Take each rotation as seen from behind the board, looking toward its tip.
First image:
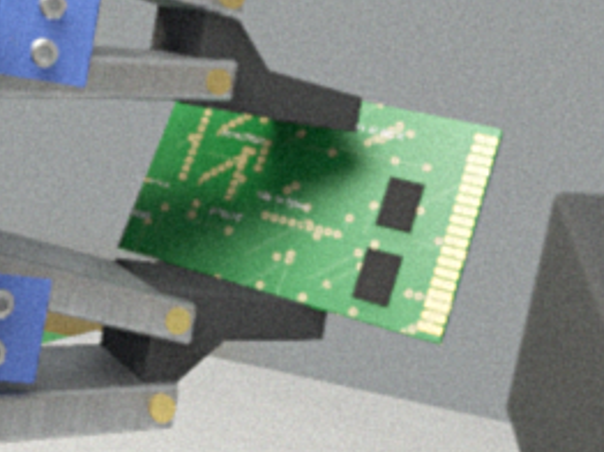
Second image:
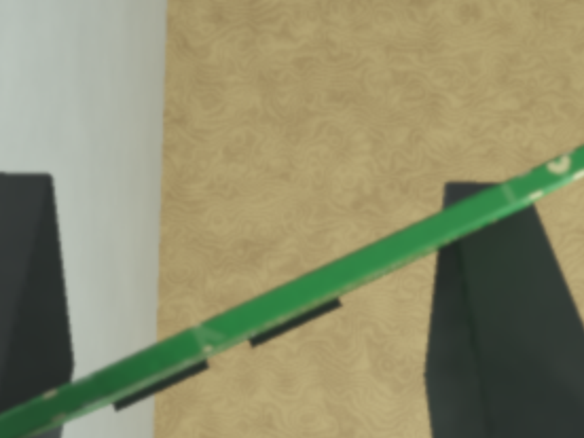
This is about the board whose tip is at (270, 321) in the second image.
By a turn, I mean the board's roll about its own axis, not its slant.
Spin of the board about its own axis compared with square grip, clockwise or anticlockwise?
Anticlockwise
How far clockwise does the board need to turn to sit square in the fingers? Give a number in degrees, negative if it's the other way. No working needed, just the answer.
26
